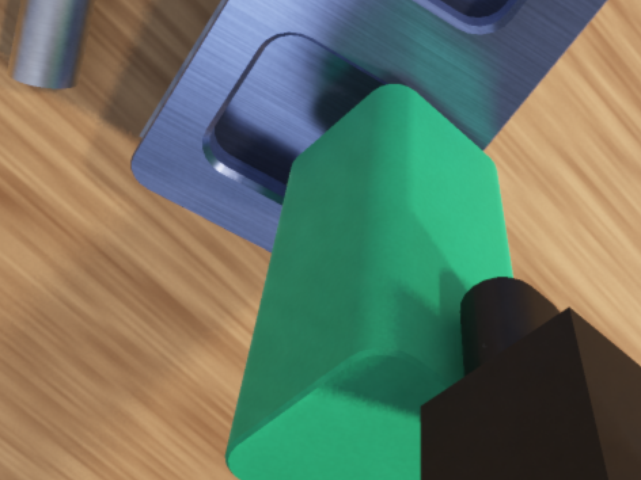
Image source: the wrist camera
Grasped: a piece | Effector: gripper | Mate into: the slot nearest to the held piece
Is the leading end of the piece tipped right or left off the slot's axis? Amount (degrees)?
1° left
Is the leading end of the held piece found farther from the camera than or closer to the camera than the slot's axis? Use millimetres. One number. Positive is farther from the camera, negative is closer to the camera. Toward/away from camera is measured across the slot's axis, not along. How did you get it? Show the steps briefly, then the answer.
Leading end at x=394, y=171, slot at x=312, y=135
Gap along the axis ≈ 1.2 mm
Pushed straight in, it lands at x=394, y=168
Its miss has a component of 21.3 px farther from the camera
Scale that way ≈ 4.39 px/mm
Offset = 21.3 / 4.39 = 4.9 mm
Answer: +4.9
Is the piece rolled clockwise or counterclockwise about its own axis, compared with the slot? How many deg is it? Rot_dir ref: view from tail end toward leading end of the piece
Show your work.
Across its leading end, its midline runs from x=337, y=124 to x=448, y=216
Matched to the slot, that would run from x=326, y=135 to x=458, y=206
So it's rolled about 12° clockwise
Answer: 12° clockwise
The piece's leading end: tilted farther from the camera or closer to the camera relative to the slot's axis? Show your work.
Leading end at x=394, y=171
50 mm back along its center line: x=386, y=379
If it were straight, that would be at x=381, y=366
The difference has a component of 13.0 px farther from the camera
At about 5.31 px/mm, that's 13.0 / 5.31 = 2.4 mm
Its tail end leans asin(2.4 / 50) = 3° that way, so its leading end points closer to the camera
Answer: closer
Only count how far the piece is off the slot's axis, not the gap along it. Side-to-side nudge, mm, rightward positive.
-16.8 mm
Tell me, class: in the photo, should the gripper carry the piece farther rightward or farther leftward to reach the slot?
It should carry it farther leftward.
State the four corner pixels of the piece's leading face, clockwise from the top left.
x=283, y=170, x=394, y=75, x=505, y=172, x=394, y=256
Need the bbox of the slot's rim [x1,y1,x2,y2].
[196, 25, 430, 231]
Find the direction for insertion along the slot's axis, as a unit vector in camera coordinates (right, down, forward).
[0.00, -0.43, 0.90]
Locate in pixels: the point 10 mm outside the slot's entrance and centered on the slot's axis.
x=305, y=162
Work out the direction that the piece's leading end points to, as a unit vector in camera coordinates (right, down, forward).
[-0.01, -0.47, 0.88]
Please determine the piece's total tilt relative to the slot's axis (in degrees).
3
